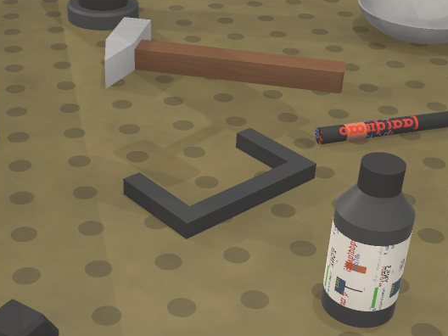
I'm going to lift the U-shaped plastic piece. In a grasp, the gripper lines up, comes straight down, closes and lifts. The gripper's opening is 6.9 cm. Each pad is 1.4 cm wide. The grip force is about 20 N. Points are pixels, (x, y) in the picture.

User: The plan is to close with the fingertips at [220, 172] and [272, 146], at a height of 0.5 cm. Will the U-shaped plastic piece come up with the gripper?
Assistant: Yes
